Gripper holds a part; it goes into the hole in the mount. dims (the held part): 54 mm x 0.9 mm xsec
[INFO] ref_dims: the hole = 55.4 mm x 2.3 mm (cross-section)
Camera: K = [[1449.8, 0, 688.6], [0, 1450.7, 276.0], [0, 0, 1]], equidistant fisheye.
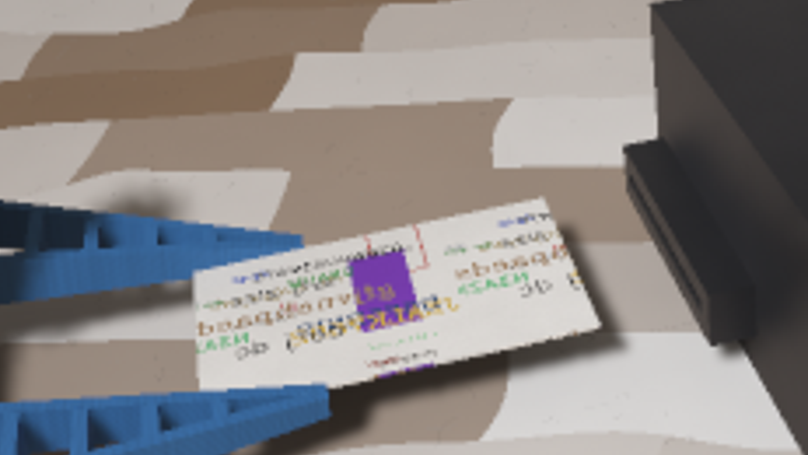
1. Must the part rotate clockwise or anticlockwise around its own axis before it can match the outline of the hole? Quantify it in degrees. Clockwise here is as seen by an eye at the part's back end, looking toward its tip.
0.0°

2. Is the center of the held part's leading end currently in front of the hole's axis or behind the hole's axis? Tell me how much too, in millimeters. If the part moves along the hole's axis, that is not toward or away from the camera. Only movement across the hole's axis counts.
Hard to tell from this view: somewhere between 5.0 mm in front and 11.0 mm behind. A closer look or another angle would help.

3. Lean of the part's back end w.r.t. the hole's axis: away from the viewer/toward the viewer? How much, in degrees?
toward, 0.2°

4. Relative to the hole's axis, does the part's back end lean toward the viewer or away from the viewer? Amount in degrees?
toward, 0.2°

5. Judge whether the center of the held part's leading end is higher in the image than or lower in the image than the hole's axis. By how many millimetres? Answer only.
higher, 0.1 mm

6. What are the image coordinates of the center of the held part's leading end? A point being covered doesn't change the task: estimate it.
(570, 258)

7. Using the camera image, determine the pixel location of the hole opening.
(663, 239)

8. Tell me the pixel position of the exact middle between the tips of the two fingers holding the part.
(314, 319)

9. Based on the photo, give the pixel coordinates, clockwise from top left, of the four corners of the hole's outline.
(630, 176), (700, 302), (700, 310), (631, 184)

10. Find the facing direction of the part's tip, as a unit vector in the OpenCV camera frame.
[0.95, -0.21, 0.22]

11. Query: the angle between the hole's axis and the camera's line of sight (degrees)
77.9°

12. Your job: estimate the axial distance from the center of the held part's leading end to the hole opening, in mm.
21.9 mm

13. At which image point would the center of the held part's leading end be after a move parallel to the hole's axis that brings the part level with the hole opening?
(663, 238)
